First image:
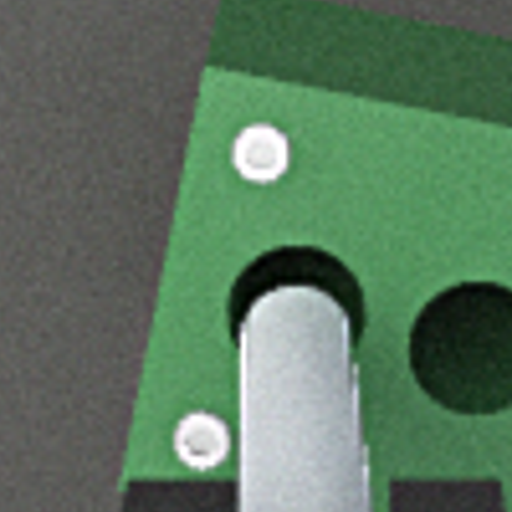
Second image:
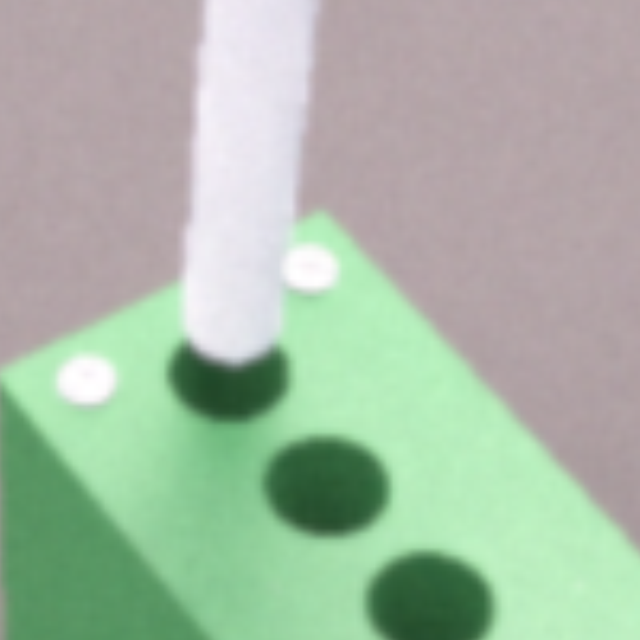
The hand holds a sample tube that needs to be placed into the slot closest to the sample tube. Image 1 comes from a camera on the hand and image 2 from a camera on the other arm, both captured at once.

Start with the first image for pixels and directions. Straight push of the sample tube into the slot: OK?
Yes. It's lined up and straight, so guide it straight in.
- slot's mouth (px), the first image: (296, 312)
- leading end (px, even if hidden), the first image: (295, 336)
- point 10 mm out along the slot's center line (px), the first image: (295, 349)
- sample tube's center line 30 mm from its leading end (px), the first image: (302, 467)
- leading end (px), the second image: (232, 326)
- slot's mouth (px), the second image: (229, 373)
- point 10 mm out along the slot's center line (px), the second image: (234, 296)
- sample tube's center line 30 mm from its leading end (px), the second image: (254, 75)
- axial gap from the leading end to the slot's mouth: 0.0062 m
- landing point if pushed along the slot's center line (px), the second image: (229, 373)
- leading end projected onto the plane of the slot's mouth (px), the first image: (296, 313)
